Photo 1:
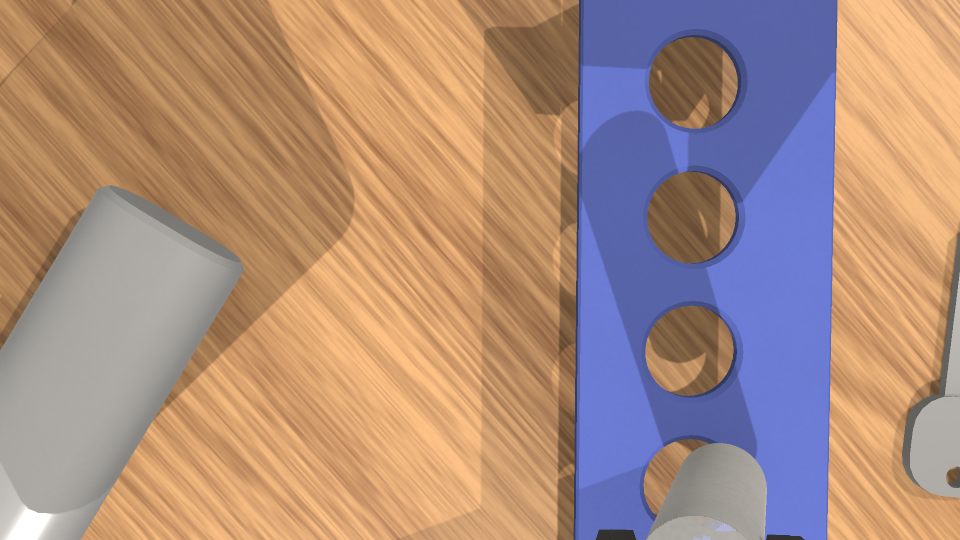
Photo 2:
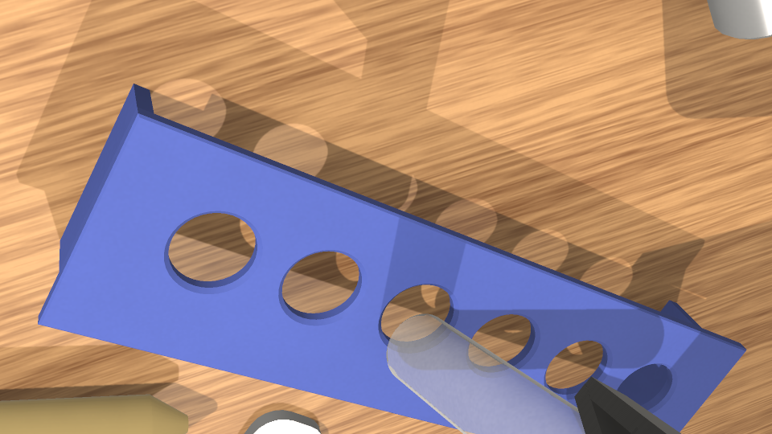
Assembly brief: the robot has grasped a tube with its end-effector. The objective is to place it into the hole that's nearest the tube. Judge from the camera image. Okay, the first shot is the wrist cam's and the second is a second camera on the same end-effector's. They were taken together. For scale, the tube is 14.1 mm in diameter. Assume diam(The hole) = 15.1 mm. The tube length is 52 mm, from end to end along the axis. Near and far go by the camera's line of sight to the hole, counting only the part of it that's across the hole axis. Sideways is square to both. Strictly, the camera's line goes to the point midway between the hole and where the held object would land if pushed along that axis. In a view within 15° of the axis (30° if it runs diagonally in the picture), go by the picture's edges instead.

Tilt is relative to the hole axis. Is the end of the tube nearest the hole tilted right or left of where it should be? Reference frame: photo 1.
right

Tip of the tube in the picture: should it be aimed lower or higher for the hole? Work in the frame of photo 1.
higher

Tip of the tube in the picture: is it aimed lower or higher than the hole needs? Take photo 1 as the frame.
lower

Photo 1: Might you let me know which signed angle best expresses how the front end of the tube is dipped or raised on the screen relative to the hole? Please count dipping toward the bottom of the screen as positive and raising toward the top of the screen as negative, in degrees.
+2°

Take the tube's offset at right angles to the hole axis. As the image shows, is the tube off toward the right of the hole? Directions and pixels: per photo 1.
Yes

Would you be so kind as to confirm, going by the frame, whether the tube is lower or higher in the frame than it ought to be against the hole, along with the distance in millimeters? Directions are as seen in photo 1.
Higher, 0.7 mm

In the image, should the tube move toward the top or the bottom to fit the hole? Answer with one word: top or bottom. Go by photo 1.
bottom

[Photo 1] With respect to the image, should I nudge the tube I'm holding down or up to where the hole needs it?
down
